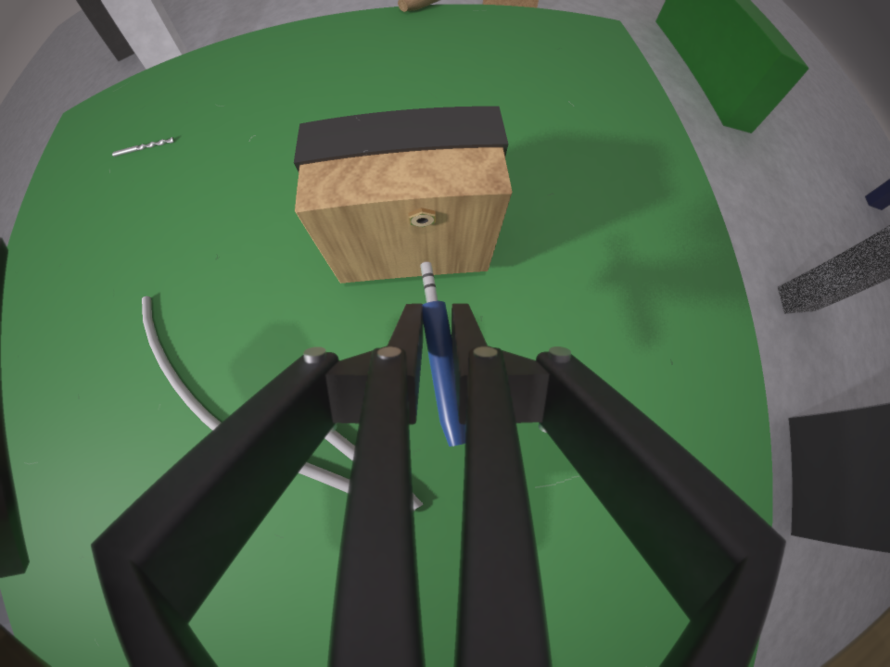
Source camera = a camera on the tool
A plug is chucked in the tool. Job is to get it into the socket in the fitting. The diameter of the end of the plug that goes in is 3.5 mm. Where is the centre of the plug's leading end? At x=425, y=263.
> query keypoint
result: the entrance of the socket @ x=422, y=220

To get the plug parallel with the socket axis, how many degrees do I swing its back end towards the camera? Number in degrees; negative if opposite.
-1
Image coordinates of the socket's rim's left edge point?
x=416, y=221
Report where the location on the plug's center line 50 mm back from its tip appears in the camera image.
x=454, y=427
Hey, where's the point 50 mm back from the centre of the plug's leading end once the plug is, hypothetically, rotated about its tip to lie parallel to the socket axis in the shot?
x=439, y=429
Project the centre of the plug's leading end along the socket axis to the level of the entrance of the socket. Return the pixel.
x=422, y=221
